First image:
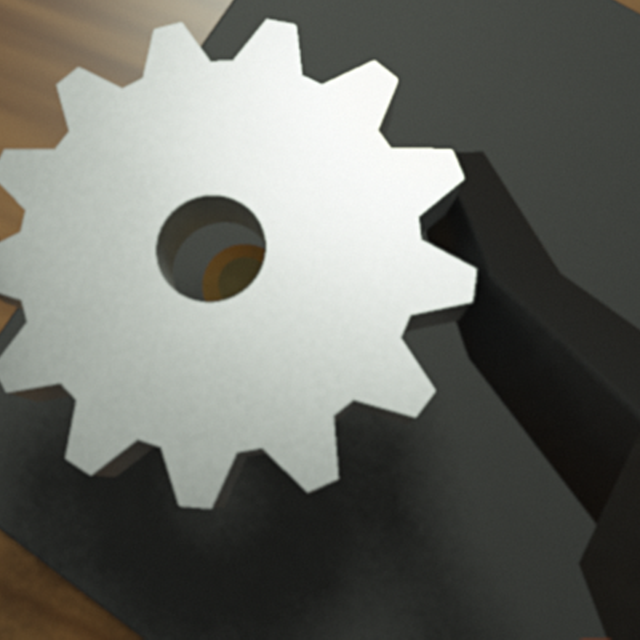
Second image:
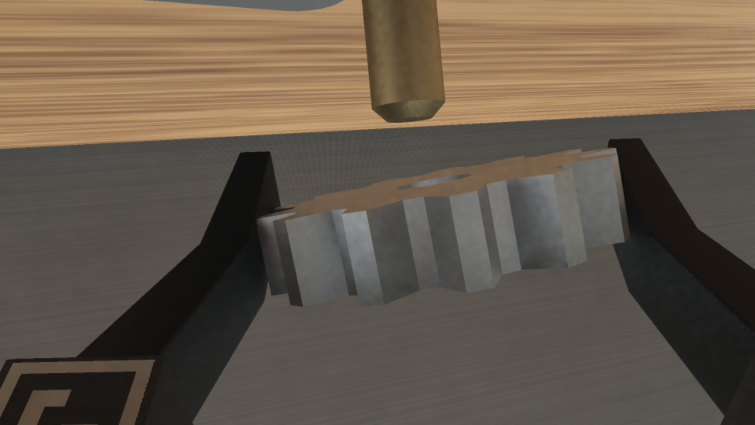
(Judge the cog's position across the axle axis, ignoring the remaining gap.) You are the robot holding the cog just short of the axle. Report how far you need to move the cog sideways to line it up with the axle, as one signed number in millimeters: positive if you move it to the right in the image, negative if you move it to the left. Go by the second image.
-2 mm
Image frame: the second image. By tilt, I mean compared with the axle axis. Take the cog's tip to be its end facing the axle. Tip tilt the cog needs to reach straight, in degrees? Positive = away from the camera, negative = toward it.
+5°
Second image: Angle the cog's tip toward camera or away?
away
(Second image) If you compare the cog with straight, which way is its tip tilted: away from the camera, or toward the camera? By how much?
Toward the camera, 5 degrees
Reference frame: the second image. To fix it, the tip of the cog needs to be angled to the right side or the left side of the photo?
It needs to be angled to the right side.
